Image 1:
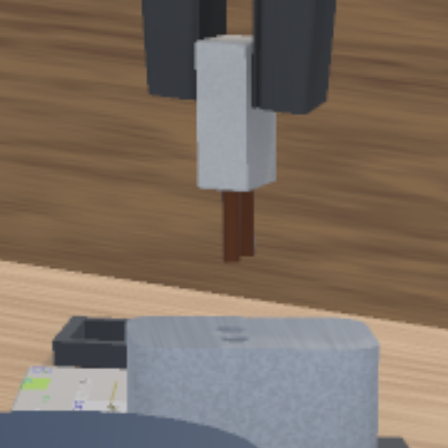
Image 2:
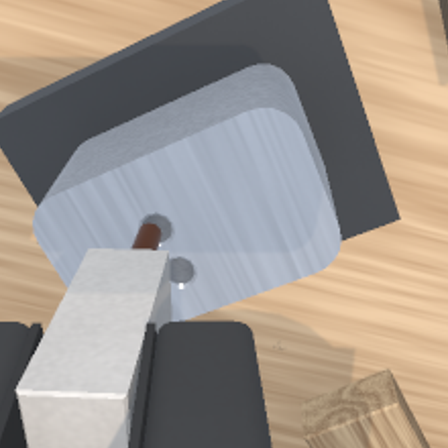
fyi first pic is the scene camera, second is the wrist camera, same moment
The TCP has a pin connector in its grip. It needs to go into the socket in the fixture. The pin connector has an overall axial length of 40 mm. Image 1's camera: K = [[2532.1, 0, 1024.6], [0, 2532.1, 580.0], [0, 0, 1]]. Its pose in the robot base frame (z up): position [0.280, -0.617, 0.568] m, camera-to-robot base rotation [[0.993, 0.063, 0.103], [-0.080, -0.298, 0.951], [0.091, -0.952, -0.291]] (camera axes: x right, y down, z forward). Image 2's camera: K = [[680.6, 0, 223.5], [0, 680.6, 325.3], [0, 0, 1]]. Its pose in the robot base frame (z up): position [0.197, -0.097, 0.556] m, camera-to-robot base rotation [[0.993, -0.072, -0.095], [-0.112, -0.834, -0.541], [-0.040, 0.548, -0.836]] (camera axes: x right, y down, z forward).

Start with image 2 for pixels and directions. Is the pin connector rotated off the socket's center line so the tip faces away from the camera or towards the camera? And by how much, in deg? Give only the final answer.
1 degree away

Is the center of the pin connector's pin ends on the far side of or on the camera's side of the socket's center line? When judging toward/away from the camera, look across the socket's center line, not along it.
Camera's side

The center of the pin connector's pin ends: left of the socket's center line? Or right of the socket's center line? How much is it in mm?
2 mm left

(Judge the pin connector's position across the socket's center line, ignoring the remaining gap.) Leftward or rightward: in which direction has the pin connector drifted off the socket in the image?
Leftward

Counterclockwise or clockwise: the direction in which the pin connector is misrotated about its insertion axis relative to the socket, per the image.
clockwise

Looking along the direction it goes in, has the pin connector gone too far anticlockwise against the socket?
No

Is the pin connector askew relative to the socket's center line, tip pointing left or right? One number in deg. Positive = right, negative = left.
1

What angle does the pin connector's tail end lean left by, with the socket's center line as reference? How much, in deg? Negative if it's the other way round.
1
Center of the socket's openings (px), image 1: (232, 333)
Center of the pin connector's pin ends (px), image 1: (239, 258)
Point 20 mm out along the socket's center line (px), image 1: (232, 226)
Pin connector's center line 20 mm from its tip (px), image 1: (237, 150)
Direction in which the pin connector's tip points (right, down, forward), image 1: [-0.07, 0.96, 0.27]
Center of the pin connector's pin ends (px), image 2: (151, 261)
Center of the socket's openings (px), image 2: (168, 251)
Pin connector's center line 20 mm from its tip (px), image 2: (124, 342)
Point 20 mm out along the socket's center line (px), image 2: (151, 321)
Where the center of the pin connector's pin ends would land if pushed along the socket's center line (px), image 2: (163, 220)
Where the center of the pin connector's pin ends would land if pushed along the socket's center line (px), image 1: (238, 327)
